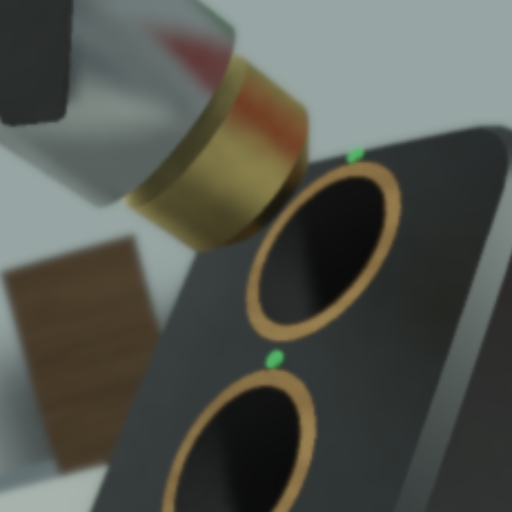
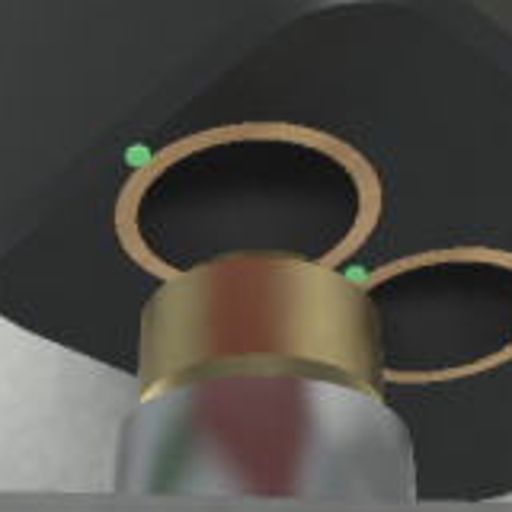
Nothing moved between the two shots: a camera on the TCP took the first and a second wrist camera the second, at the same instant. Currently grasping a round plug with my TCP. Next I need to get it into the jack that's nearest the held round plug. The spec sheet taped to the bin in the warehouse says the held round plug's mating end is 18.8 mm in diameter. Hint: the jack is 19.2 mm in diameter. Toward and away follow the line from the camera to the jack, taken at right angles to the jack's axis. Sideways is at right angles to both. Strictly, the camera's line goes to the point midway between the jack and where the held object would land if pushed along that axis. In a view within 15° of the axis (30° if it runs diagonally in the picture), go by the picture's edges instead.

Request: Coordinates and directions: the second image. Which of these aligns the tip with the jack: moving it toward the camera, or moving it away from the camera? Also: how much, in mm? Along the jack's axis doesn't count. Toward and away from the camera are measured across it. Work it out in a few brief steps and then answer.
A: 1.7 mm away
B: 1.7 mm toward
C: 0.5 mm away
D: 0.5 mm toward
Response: The second image: tip at (259, 298), jack at (248, 214)
The first image: tip at (264, 190), jack at (319, 248)
Let g be the gap along the axis, d the offset away from the second image's camera, and s the offset to the right in the second image
s ≈ 0.2 mm
In the second image it looks 6.7 mm out along the axis: 0.78 g + 0.63 d = 6.7
In the first image it looks -1.6 mm across the axis (down is positive): 0.97 d + 0.24 s = -1.6
Solving: g = 10.0 mm, d = -1.7 mm
Final answer: A

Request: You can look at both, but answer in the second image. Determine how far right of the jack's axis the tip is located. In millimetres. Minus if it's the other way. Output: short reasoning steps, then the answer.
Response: Tip at (259, 298), jack at (248, 214)
Gap along the axis ≈ 10.0 mm
Pushed straight in, it lands at (248, 202)
Its miss has a component of 2.0 px right
Scale that way ≈ 11.81 px/mm
Offset = 2.0 / 11.81 = 0.2 mm
Final answer: 0.2

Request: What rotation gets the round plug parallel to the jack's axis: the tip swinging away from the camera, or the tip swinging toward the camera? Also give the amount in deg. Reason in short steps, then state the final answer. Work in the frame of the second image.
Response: If it were straight, the round plug would be seen about 55° from end-on
It's seen about 56° from end-on
Its tail end leans 56 - 55 = 1° away from the camera, so its tip points toward the camera
Final answer: 1 degree away
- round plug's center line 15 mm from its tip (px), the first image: (151, 107)
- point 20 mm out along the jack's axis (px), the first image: (180, 149)
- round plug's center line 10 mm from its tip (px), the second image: (260, 406)
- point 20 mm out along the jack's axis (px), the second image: (270, 416)
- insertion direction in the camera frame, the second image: [-0.06, -0.84, 0.54]
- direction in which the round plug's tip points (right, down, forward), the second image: [0.03, -0.85, 0.52]
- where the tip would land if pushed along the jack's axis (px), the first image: (330, 238)
